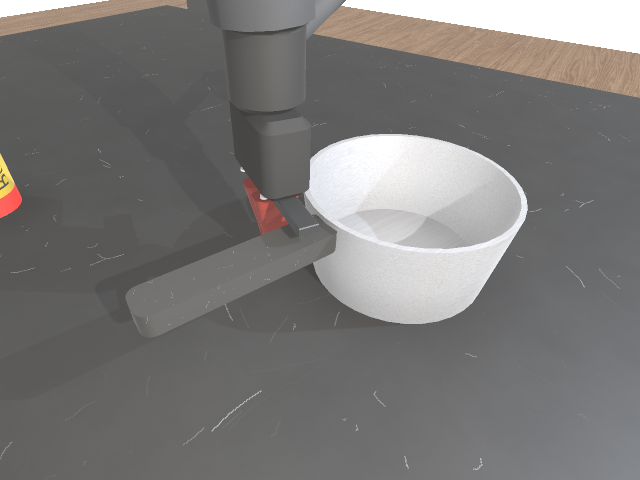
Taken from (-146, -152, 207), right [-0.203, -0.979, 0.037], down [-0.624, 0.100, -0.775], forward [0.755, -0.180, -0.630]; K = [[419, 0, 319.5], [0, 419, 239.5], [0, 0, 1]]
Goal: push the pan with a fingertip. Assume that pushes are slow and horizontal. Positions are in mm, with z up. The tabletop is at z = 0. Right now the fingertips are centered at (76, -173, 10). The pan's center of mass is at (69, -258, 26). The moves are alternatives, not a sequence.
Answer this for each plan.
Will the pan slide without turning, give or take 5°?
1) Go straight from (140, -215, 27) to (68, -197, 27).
No
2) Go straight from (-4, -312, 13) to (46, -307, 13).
No
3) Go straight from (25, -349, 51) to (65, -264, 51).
Yes
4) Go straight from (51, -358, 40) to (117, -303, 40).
No
